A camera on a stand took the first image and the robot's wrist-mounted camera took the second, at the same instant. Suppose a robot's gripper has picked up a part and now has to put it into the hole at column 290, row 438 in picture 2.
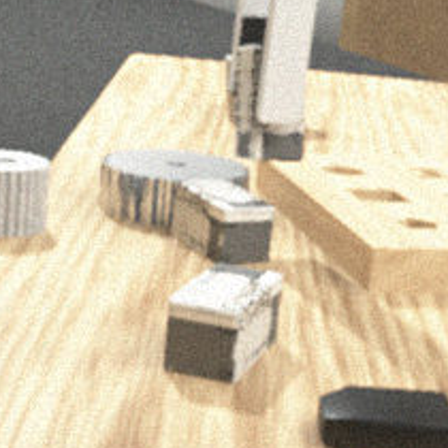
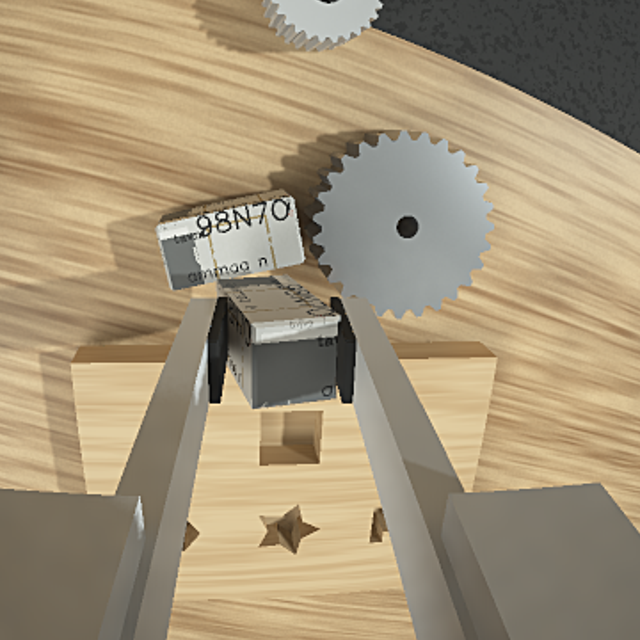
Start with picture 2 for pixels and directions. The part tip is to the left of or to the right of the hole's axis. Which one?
left
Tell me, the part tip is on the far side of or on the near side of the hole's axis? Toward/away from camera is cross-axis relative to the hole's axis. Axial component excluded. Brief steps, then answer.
Picture 2: leading end at x=251, y=311, hole at x=290, y=438
Picture 1: leading end at x=268, y=160, hole at x=377, y=195
Let g be the gap along the axis, d the offset away from picture 2's camera, and s the offset to the right in picture 2
s ≈ -2.2 mm
In picture 2 it looks -29.6 mm out along the axis: 0.51 g + 0.86 d + 0.01 s = -29.6
In picture 1 it looks 6.4 mm out along the axis: 0.97 g + 0.13 d + 0.18 s = 6.4
Solving: g = 12.6 mm, d = -41.9 mm
So: near side
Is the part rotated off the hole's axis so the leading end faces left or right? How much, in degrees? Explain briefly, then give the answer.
Leading end at x=251, y=311
30 mm back along its center line: x=292, y=358
If it were straight, that would be at x=262, y=362
The difference has a component of 30.0 px right
At about 5.59 px/mm, that's 30.0 / 5.59 = 5.4 mm
Its rear end leans asin(5.4 / 30) = 10° that way, so its leading end points left
So: left, 10 degrees
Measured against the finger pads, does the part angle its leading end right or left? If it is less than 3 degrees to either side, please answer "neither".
left
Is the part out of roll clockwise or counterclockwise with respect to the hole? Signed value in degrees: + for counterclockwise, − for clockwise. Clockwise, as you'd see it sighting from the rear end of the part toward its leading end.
1
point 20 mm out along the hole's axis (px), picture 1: x=384, y=132
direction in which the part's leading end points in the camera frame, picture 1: [-0.03, 1.00, 0.05]
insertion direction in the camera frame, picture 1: [-0.10, 0.97, 0.21]
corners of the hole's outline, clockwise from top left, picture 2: x=260, y=411, x=323, y=410, x=319, y=463, x=259, y=465
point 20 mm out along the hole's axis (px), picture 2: x=300, y=479
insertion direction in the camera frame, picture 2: [-0.09, -0.34, 0.93]
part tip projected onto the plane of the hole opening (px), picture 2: x=248, y=295
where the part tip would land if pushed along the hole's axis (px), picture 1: x=263, y=202
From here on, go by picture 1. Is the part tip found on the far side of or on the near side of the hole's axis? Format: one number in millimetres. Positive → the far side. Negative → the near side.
-24.8
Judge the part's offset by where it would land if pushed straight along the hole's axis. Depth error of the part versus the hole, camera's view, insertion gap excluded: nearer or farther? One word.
nearer
